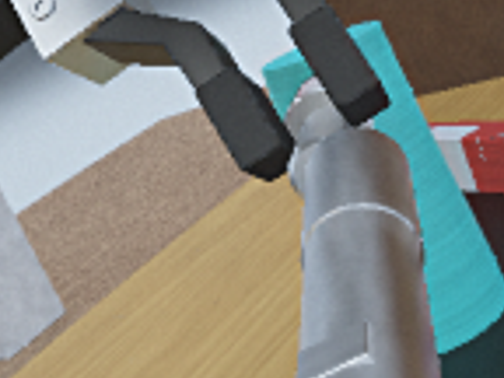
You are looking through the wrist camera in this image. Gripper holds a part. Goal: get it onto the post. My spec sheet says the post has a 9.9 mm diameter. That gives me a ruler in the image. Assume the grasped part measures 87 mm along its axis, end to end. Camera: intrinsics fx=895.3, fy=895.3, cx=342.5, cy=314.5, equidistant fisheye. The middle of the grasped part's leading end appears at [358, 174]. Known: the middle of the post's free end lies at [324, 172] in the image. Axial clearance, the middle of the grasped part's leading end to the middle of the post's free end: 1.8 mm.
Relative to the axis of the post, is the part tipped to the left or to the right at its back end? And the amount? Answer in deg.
0°
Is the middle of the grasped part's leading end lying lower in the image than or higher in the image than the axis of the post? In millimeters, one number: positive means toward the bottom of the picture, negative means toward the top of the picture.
0.0
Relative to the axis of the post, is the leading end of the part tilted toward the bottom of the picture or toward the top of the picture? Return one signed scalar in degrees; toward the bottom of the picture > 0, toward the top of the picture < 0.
-15
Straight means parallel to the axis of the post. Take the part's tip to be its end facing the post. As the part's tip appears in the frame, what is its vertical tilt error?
Tip tilted up
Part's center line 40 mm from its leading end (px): [367, 348]
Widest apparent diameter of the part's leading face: 104 px
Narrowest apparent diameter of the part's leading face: 94 px
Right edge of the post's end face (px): [355, 172]
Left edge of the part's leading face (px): [305, 175]
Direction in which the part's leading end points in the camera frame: [-0.01, -0.55, 0.84]
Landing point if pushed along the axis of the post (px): [357, 172]
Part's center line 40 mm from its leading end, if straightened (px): [368, 246]
